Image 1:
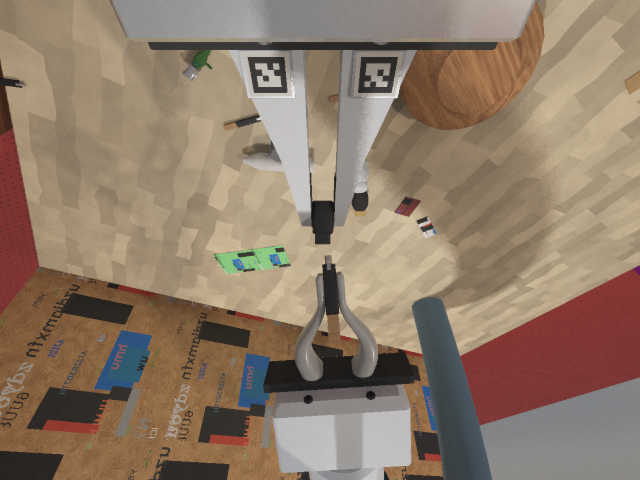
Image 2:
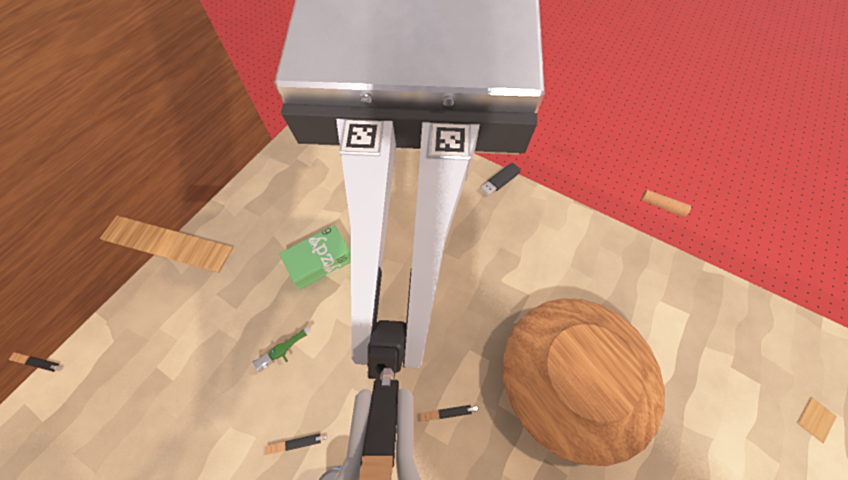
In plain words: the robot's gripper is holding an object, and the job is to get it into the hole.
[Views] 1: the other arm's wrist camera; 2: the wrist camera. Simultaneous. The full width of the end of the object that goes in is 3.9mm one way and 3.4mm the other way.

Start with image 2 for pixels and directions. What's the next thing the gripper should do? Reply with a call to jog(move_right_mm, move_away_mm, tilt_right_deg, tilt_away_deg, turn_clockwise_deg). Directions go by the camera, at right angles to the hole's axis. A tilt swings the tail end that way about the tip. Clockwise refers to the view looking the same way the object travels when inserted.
jog(-2.3, 3.2, -5, -1, 2)
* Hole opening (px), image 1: (322, 244)
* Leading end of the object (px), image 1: (327, 255)
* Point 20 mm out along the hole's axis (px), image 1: (322, 280)
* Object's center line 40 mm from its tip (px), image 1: (333, 328)
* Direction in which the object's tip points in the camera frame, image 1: [-0.08, -1.00, 0.04]
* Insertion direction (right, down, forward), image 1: [0.01, -1.00, 0.09]
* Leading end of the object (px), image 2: (387, 373)
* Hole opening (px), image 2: (381, 368)
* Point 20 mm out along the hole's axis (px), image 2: (368, 410)
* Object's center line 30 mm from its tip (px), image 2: (378, 456)
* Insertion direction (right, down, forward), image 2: [0.06, -0.23, 0.97]
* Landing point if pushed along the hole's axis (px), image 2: (390, 361)
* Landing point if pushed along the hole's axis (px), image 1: (328, 244)

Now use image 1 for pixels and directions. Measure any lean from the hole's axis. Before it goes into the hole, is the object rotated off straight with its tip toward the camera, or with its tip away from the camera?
It's rotated with its tip toward the camera.

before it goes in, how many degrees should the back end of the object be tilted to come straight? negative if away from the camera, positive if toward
+3°
